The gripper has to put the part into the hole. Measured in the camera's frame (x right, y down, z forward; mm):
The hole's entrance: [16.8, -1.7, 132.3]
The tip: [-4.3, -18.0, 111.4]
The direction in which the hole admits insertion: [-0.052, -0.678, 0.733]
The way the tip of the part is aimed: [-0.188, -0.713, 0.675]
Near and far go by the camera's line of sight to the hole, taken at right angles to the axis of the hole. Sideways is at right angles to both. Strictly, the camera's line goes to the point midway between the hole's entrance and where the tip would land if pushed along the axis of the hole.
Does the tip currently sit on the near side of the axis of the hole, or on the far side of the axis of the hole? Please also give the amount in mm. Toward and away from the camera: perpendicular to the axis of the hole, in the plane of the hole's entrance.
Near side, 29.1 mm

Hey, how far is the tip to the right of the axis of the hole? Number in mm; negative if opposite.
-17.3

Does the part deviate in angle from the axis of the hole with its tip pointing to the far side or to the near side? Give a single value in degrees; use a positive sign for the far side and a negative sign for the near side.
-5

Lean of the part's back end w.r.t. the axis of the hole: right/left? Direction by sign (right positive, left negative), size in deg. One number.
7
